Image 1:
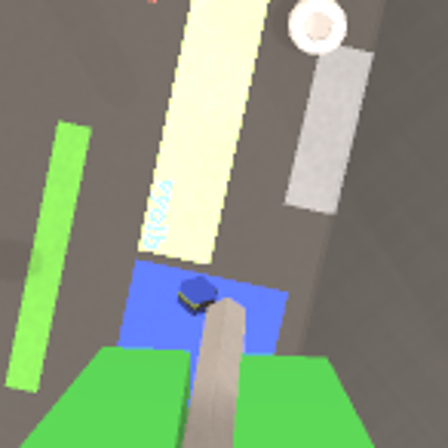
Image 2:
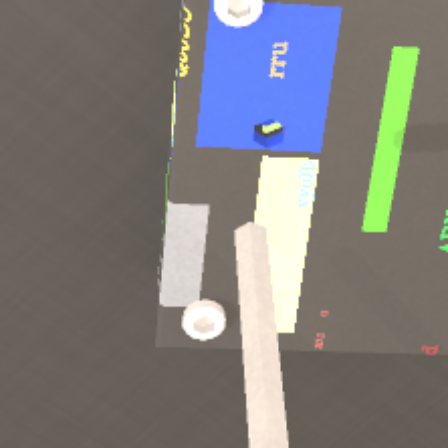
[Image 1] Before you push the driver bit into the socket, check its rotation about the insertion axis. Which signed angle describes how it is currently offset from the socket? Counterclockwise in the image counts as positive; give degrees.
+10°

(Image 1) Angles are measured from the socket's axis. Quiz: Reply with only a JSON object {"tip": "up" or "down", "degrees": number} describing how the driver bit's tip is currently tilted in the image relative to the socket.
{"tip": "down", "degrees": 2}

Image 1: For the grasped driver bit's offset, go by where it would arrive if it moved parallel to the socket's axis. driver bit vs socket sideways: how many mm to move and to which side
2.9 mm, left

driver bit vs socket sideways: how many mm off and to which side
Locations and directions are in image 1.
2.9 mm, right

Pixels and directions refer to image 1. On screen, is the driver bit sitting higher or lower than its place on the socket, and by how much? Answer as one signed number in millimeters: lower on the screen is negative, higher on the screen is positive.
+1.8 mm

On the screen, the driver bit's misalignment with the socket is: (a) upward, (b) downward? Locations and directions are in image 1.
(a) upward

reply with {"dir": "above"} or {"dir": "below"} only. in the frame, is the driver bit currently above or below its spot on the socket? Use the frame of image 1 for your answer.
{"dir": "above"}
